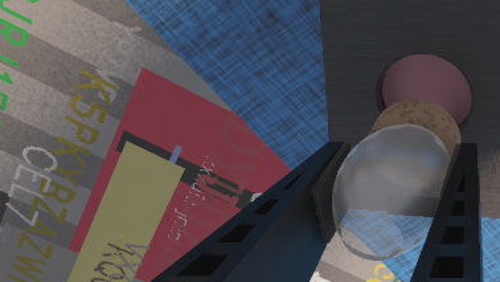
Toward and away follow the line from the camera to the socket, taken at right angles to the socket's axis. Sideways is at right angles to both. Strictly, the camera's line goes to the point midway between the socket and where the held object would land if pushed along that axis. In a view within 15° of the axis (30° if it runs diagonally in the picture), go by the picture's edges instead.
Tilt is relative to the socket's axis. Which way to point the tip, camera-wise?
Away from the camera.

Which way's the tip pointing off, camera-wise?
Toward the camera.

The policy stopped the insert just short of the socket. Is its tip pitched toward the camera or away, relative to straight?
Its tip is pitched toward the camera.

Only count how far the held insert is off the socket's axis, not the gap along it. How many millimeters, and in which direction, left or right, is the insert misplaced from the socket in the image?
3.2 mm, right

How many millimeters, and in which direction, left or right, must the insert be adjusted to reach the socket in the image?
3.2 mm, left

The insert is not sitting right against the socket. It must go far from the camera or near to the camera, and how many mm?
Near to the camera, by 5.7 mm.
